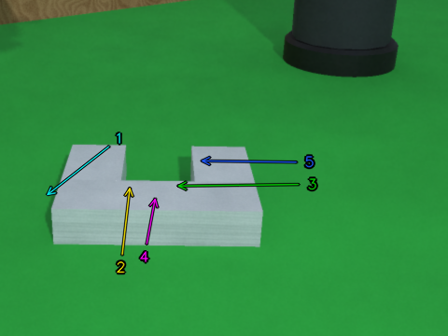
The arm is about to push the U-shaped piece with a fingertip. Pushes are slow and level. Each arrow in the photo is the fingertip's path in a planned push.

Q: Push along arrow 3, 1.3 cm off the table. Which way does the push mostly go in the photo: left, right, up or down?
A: left

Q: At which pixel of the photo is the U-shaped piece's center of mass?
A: [157, 195]

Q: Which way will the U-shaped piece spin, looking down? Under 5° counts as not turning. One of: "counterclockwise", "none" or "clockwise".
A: none
